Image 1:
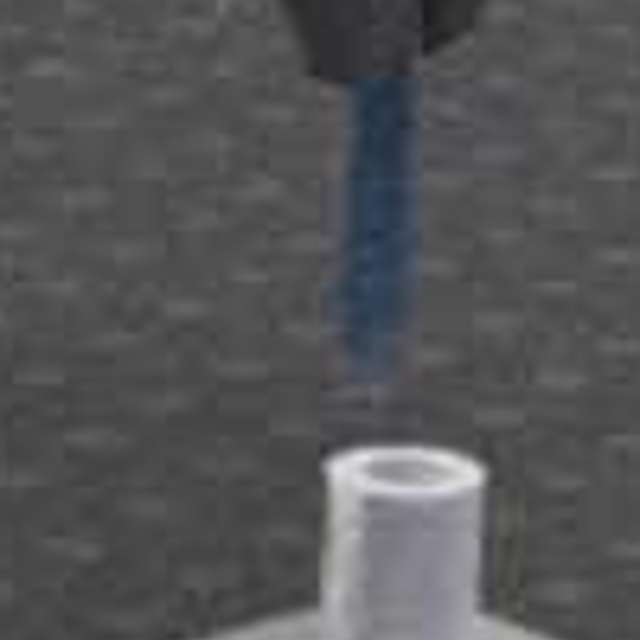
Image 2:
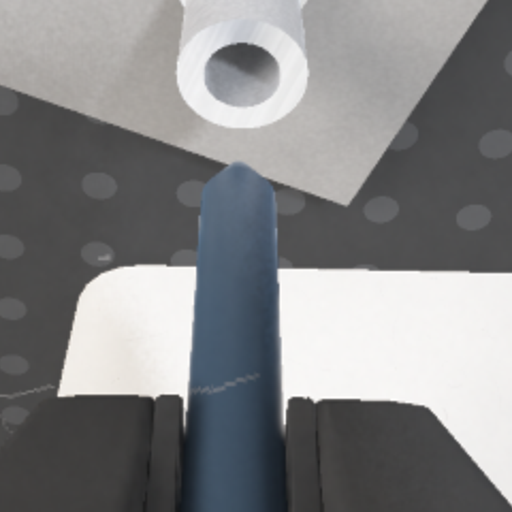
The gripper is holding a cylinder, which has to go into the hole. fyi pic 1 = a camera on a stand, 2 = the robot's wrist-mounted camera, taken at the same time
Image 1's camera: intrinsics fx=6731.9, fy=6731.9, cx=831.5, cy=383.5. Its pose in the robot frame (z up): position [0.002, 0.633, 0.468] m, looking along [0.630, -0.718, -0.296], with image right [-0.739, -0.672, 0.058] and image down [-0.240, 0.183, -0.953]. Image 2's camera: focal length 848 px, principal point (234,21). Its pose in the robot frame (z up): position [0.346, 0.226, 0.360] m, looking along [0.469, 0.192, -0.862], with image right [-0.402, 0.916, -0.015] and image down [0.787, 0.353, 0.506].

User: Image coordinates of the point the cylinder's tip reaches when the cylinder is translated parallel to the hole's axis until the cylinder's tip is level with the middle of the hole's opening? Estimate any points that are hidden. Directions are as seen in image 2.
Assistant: (239,108)
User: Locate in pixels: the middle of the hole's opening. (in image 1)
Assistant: (405,471)
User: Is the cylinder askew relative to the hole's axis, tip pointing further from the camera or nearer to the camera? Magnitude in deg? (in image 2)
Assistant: 0 degrees
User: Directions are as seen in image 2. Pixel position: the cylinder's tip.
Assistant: (238,169)
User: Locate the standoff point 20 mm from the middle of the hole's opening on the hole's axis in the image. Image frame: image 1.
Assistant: (414,247)
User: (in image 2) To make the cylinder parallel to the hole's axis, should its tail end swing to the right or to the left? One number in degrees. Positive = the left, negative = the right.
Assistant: 0
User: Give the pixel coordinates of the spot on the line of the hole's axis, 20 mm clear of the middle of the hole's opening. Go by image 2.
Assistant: (240,215)
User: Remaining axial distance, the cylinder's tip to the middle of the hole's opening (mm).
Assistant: 10 mm
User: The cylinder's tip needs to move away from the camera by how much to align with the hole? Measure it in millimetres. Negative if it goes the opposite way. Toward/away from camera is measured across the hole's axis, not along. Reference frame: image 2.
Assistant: -4
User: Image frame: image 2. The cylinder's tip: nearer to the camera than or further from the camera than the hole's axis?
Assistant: Further
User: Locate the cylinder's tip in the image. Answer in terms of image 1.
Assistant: (366,357)
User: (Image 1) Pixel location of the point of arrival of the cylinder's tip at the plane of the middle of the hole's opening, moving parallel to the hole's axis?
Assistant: (361,463)
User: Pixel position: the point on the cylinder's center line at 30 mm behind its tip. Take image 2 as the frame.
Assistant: (233,481)
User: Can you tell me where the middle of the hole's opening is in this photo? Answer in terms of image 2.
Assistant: (242,75)
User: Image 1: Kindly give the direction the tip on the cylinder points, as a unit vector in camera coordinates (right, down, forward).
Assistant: [-0.06, 0.95, 0.30]
